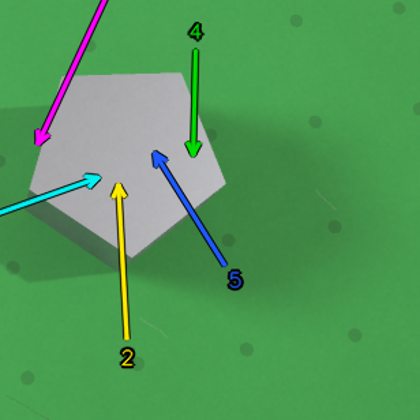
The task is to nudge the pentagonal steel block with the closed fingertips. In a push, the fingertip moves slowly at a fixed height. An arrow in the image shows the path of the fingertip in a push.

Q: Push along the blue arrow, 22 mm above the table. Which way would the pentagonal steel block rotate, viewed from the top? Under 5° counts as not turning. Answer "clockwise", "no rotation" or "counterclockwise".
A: counterclockwise
